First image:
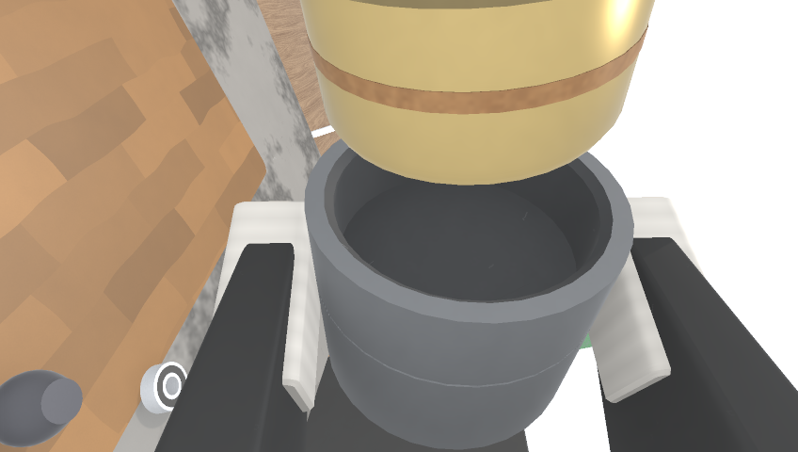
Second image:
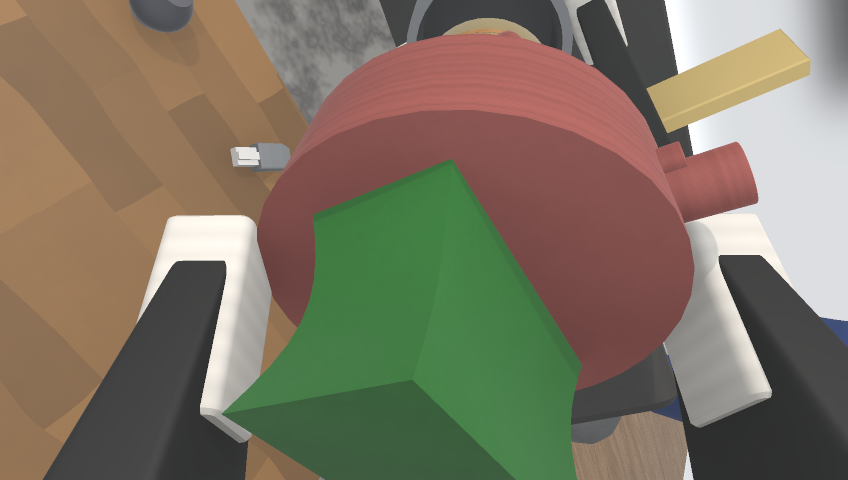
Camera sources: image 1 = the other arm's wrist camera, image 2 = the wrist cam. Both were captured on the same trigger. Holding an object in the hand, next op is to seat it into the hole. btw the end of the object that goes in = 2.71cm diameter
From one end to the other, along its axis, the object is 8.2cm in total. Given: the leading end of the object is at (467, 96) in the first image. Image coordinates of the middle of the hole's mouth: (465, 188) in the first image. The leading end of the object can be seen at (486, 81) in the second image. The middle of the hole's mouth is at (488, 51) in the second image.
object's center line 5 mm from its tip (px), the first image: (468, 46)
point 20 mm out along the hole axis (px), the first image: (492, 9)
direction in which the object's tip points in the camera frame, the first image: [0.08, 0.70, 0.71]
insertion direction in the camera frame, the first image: [-0.02, 0.72, 0.69]
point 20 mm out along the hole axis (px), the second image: (490, 87)
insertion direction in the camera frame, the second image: [0.07, -0.64, 0.76]
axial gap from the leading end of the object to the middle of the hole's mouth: 12.5 mm
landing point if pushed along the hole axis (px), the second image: (484, 60)
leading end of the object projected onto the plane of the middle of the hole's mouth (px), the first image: (454, 196)

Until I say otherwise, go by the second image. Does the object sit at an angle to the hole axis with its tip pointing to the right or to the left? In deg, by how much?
5° right

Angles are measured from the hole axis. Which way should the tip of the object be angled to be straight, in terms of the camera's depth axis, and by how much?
Away from the camera, 4°

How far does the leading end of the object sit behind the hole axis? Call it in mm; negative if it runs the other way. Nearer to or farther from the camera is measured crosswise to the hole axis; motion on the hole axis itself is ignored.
1.9

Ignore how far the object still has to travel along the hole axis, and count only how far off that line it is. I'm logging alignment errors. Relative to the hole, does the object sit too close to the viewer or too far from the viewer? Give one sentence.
It sits too far from the viewer.

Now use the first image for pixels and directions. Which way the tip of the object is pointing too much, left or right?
It points too much to the right.

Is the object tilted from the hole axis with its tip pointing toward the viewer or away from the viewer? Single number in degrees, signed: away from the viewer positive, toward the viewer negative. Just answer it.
3
